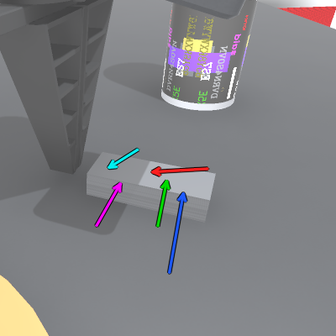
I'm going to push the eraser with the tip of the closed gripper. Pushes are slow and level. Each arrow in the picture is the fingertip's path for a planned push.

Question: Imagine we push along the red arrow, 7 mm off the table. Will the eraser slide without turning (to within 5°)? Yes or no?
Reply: Yes
